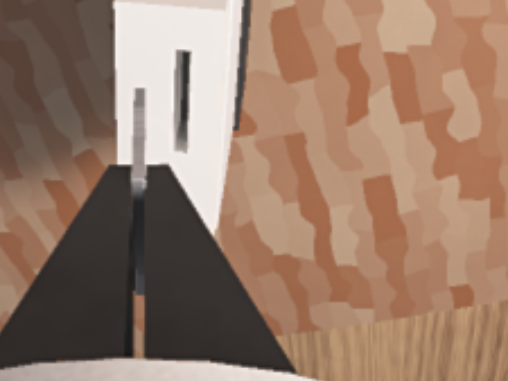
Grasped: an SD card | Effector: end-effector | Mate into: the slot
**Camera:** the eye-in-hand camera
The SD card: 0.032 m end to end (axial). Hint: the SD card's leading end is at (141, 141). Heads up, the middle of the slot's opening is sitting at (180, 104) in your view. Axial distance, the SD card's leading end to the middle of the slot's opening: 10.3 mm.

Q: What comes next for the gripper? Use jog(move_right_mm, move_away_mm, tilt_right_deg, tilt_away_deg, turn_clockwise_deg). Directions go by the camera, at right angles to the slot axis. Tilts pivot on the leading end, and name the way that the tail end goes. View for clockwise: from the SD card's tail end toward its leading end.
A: jog(5.5, -4.3, -9, 8, 2)
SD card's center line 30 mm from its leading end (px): (140, 233)
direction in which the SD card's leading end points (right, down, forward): [-0.02, -0.48, 0.88]
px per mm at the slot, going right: 4.9
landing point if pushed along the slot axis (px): (150, 113)
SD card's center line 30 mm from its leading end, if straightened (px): (108, 244)
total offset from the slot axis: 7.0 mm
